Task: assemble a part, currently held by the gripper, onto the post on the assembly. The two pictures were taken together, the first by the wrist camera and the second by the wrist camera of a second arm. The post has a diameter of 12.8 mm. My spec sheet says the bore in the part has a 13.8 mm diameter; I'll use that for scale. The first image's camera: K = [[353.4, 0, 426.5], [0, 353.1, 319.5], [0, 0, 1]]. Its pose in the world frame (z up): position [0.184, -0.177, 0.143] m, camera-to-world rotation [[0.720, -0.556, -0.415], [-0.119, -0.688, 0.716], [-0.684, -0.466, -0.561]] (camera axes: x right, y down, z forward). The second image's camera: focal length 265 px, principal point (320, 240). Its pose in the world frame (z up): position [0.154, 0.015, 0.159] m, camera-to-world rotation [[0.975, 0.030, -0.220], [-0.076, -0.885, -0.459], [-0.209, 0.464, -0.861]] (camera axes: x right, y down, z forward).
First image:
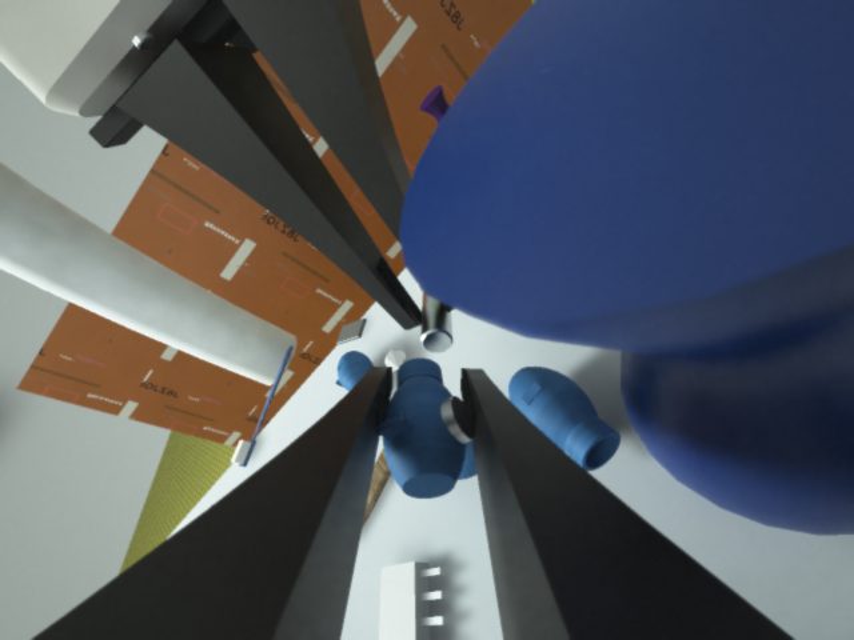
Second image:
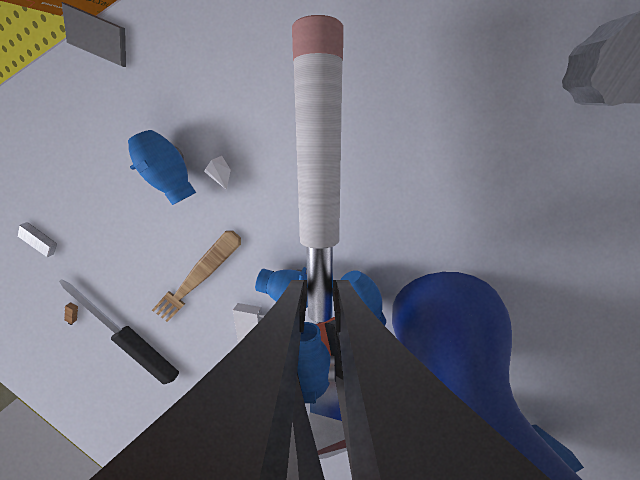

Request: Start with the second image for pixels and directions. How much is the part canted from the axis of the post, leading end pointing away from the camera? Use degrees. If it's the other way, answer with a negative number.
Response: -3
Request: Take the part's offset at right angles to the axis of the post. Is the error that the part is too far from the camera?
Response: Yes
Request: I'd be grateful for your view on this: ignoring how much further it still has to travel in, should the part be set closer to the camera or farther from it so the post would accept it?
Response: closer
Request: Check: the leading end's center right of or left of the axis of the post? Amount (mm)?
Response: Left, 8.5 mm
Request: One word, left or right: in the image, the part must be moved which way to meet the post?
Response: right
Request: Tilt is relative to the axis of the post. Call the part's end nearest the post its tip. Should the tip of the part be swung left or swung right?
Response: It should be swung right.
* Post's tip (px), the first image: (436, 342)
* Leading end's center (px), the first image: (419, 373)
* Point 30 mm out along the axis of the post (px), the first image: (437, 405)
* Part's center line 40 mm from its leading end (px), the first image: (427, 476)
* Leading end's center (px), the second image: (304, 332)
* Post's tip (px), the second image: (320, 315)
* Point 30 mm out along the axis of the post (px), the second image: (320, 361)
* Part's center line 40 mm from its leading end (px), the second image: (311, 384)
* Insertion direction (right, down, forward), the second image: [-0.01, -0.94, -0.33]
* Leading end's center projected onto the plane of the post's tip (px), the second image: (304, 314)
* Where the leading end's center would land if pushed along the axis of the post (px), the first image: (420, 352)
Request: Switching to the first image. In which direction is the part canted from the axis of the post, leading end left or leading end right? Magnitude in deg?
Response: Left, 5°
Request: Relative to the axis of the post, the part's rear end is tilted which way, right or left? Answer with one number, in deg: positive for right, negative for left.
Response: +5
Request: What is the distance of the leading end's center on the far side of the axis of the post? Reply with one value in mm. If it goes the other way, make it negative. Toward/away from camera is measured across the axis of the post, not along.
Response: +5.5
